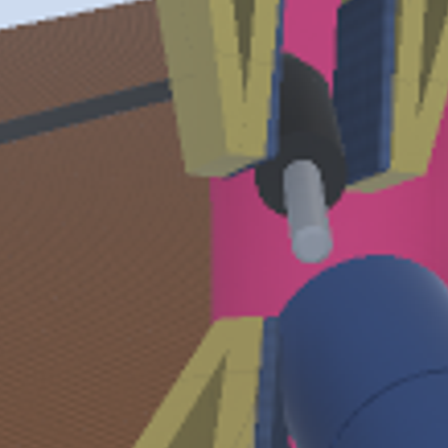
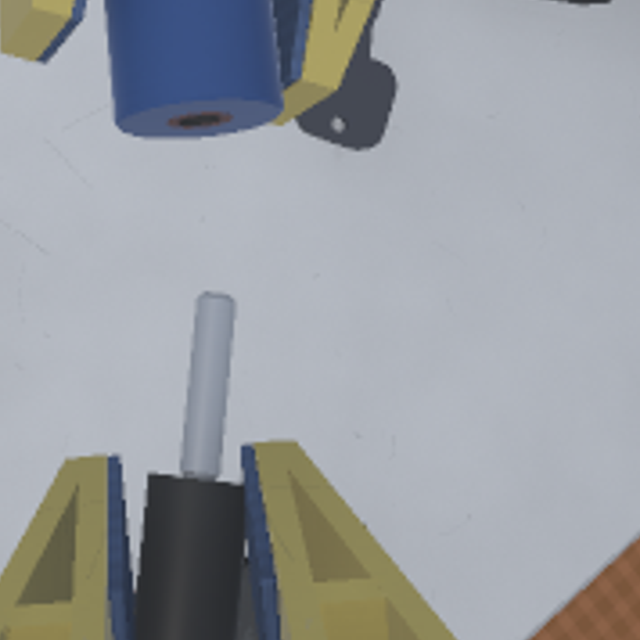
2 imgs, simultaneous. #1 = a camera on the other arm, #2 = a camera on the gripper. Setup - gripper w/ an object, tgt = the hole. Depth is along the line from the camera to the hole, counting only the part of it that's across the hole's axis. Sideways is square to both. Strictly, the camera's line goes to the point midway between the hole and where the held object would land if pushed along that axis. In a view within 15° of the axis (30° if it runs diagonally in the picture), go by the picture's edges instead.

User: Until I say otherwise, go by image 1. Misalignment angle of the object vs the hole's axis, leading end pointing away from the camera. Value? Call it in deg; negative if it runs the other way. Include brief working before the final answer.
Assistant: Leading end at (312, 247)
30 mm back along its center line: (295, 134)
If it were straight, that would be at (245, 122)
The difference has a component of 31.5 px away from the camera
At about 7.87 px/mm, that's 31.5 / 7.87 = 4.0 mm
Its tail end leans asin(4.0 / 30) = 8° that way, so its leading end points towards the camera
Answer: -8
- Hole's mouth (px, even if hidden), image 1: (363, 345)
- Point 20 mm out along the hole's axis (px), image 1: (307, 239)
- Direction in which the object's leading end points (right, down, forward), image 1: [0.08, 0.18, -0.98]
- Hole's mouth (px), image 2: (199, 120)
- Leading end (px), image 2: (217, 294)
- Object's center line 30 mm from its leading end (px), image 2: (186, 608)
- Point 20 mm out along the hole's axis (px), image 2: (218, 313)
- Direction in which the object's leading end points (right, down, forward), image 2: [0.12, -0.95, 0.28]
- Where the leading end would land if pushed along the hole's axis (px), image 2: (199, 119)
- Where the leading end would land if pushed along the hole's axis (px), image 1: (363, 344)
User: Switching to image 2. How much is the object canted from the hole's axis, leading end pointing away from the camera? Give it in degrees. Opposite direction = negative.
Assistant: -1
